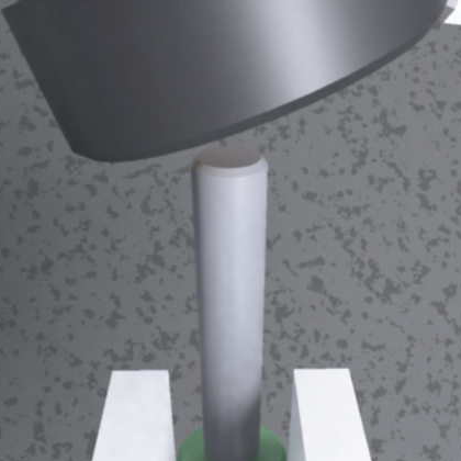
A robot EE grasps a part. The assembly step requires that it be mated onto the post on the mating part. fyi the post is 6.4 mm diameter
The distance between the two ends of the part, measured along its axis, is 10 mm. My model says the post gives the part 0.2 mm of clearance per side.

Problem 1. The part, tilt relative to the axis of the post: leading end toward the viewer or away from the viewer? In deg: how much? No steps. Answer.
2° toward

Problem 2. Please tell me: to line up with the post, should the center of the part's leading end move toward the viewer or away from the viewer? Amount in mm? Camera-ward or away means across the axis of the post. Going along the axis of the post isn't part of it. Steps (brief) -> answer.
Leading end at (250, 78), post at (229, 156)
Gap along the axis ≈ 6.2 mm
Pushed straight on, it lands at (249, 160)
Its miss has a component of 3.5 px toward the viewer
Scale that way ≈ 4.24 px/mm
Offset = 3.5 / 4.24 = 0.8 mm
Final answer: 0.8 mm away

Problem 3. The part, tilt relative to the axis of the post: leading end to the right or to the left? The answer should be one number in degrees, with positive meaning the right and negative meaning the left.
20
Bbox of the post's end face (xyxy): [197, 146, 260, 168]
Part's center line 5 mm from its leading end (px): (227, 6)
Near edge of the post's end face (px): (228, 168)
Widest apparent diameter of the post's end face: 64 px
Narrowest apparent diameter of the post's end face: 22 px
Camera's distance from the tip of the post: 5.7 cm
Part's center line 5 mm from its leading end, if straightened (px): (251, 2)
